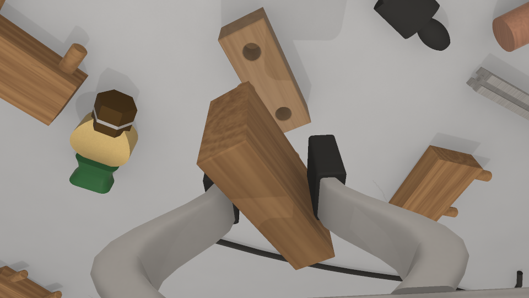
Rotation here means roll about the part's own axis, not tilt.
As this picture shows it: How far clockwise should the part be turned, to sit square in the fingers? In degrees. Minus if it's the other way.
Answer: 27.5

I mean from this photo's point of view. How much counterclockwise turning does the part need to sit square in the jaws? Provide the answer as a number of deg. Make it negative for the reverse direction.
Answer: -27.5

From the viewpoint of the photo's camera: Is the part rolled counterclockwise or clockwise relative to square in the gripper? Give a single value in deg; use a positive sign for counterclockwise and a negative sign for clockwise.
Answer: 27.5

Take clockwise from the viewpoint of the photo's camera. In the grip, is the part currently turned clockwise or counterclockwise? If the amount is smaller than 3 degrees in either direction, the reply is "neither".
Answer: counterclockwise
